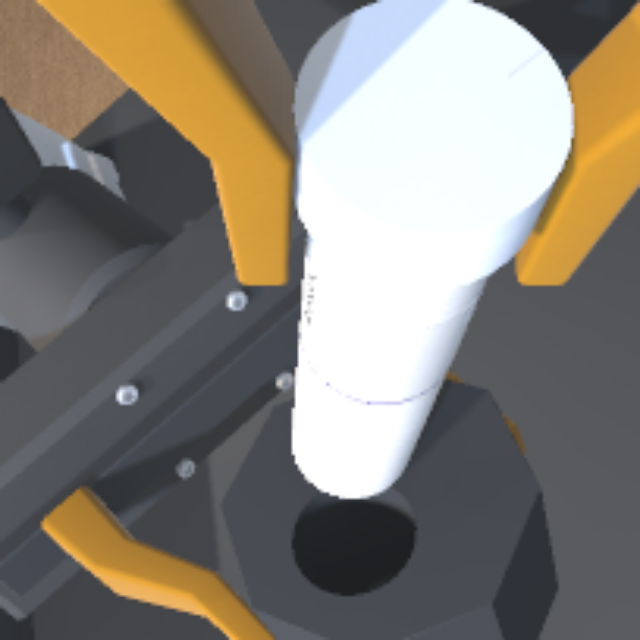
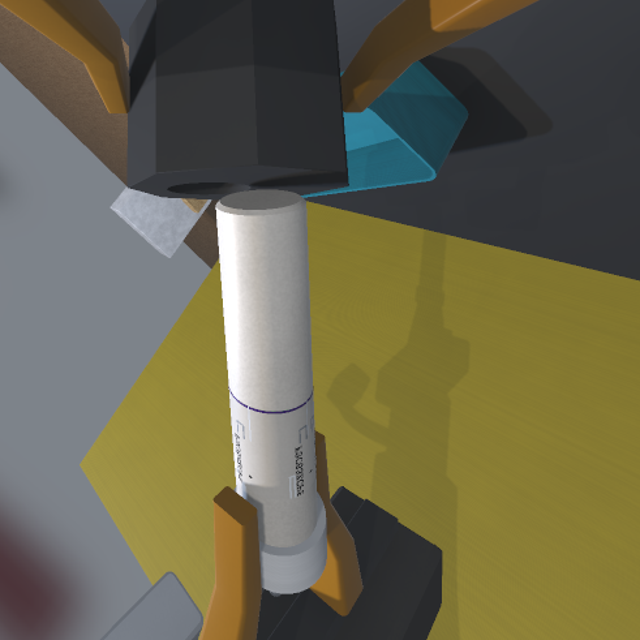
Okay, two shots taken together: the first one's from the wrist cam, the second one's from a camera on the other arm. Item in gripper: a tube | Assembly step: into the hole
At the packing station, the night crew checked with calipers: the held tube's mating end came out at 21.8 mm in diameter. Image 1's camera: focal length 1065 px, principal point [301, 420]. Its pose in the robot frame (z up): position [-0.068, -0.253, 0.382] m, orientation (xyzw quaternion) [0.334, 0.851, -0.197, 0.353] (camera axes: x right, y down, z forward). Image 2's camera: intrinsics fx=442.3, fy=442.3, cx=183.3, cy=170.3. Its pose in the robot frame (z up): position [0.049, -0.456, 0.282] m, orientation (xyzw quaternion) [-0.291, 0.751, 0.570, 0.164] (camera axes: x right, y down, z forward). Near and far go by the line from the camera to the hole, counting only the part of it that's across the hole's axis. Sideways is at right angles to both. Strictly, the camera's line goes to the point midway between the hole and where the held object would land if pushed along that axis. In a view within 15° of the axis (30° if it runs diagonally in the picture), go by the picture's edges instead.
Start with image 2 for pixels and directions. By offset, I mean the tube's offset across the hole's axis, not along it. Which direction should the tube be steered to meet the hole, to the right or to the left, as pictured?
It should be steered to the left.
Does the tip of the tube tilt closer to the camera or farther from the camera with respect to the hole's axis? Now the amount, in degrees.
21.2 degrees closer
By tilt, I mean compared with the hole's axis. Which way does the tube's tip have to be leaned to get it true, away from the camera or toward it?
Away
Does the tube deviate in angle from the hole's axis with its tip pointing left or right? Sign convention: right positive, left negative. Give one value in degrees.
-2.0
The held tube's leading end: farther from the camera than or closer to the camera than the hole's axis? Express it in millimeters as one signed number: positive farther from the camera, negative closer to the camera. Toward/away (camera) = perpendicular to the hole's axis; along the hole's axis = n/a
-10.5
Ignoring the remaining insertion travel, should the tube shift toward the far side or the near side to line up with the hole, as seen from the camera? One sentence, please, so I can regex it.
It should shift toward the far side.
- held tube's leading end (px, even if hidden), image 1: [351, 442]
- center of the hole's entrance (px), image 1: [353, 535]
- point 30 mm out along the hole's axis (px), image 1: [309, 454]
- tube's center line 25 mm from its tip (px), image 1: [363, 393]
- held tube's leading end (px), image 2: [260, 198]
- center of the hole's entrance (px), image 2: [208, 189]
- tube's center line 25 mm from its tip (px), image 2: [265, 294]
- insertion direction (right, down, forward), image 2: [-0.01, -0.98, 0.19]
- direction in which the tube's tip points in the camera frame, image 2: [-0.08, -0.98, -0.18]
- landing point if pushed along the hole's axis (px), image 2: [259, 181]
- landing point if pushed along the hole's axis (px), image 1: [356, 453]
